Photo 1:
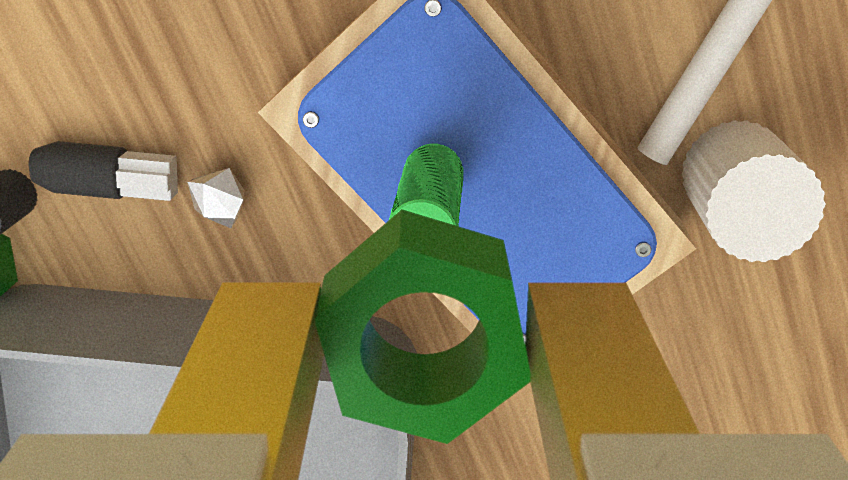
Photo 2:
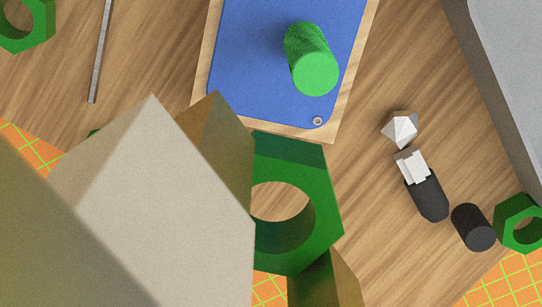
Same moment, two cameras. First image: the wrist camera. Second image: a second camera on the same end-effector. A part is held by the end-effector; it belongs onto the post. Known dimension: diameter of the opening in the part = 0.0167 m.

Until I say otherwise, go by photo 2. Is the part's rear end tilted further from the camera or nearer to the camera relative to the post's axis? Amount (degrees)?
Nearer, 4 deg
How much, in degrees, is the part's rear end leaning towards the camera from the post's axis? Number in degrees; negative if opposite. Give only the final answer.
+4
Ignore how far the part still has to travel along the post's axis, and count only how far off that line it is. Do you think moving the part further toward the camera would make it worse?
No
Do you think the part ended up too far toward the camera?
No
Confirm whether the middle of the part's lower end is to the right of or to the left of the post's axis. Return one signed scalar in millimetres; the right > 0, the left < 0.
-17.2
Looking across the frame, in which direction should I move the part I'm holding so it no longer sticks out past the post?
To the right.
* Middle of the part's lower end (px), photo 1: (424, 303)
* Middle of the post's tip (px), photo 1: (421, 233)
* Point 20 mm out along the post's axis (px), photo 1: (414, 271)
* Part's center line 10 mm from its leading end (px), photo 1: (424, 337)
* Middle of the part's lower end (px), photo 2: (274, 189)
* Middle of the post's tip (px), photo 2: (315, 74)
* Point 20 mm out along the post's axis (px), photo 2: (323, 96)
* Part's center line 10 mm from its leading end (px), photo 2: (274, 210)
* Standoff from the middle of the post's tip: 66.0 mm
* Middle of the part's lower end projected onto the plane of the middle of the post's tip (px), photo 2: (264, 89)
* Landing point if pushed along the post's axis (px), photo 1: (447, 162)
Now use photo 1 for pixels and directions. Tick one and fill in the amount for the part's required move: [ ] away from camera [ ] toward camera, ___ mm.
Away from camera, 17.0 mm
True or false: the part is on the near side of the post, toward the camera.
True
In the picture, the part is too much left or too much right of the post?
Too much right
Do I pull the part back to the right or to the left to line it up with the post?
left
